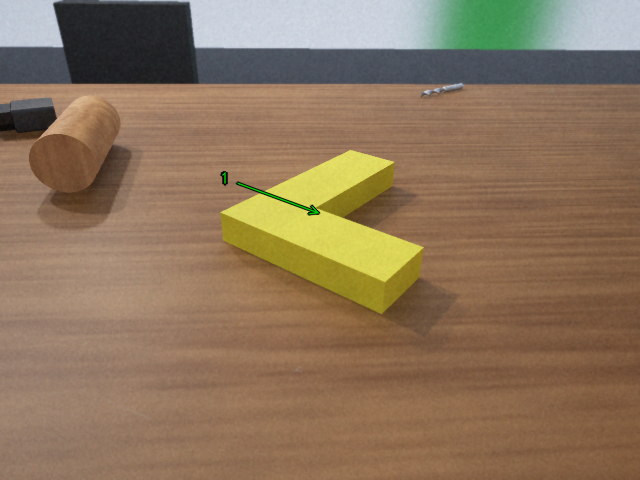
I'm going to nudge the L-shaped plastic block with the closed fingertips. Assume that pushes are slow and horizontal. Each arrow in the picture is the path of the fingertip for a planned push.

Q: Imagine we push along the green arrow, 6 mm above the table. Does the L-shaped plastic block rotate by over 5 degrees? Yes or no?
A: No

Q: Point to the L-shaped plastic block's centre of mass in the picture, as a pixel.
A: (325, 214)
